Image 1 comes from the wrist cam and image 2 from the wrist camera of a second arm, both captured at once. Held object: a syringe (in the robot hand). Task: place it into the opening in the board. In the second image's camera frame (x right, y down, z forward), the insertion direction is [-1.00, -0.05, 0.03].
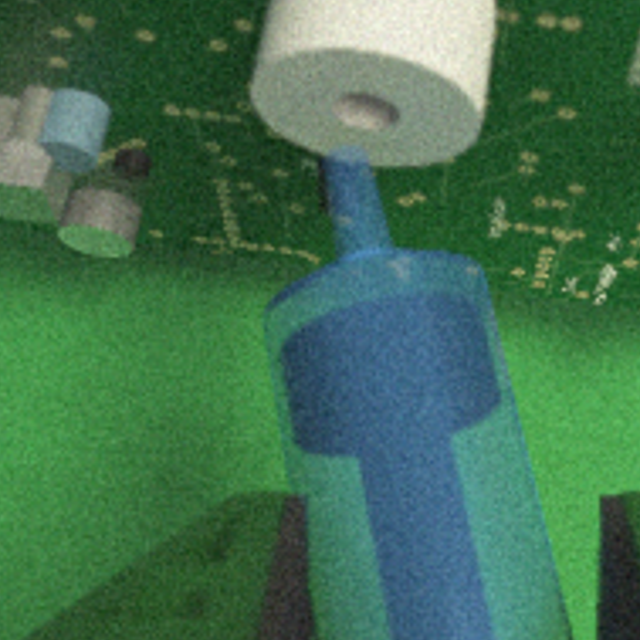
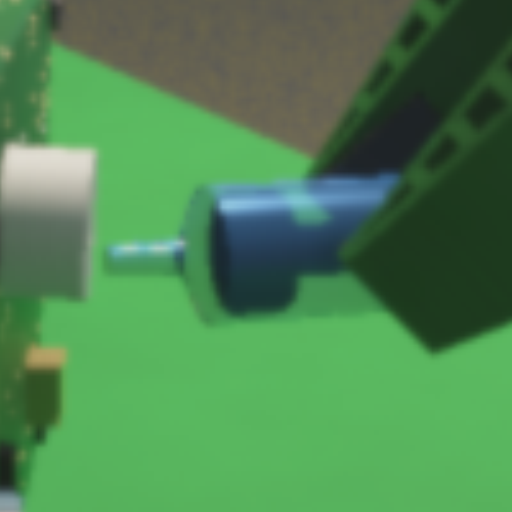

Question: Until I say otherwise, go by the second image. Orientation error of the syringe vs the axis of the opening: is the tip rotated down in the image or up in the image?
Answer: Down
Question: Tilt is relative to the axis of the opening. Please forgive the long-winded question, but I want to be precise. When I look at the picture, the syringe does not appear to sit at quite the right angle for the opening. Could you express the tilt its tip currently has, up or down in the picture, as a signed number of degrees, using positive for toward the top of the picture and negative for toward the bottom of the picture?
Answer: -6°
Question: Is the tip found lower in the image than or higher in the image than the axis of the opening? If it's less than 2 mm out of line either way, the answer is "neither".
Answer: Lower
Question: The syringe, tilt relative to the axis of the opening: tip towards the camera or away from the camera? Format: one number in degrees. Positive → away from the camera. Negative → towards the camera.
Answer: -18
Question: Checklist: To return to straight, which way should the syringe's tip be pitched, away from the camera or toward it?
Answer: The tip should be pitched 18° away from the camera.
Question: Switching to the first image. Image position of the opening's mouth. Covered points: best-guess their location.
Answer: (365, 111)
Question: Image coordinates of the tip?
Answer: (344, 156)
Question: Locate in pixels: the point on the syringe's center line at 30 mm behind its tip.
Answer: (429, 569)
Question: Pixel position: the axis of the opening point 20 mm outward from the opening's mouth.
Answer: (317, 377)
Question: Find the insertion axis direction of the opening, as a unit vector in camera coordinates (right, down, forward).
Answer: [0.12, -0.86, 0.49]
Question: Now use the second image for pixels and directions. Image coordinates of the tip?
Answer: (106, 261)
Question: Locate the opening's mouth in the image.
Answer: (90, 226)
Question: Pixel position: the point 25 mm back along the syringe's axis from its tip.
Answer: (316, 249)
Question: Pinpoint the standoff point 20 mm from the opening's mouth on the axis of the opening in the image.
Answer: (272, 236)
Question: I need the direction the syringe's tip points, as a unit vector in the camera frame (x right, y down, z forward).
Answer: [-0.96, 0.03, -0.29]
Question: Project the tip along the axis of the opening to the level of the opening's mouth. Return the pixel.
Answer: (88, 260)
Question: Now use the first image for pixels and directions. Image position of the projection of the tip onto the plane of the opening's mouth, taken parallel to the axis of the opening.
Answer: (349, 132)
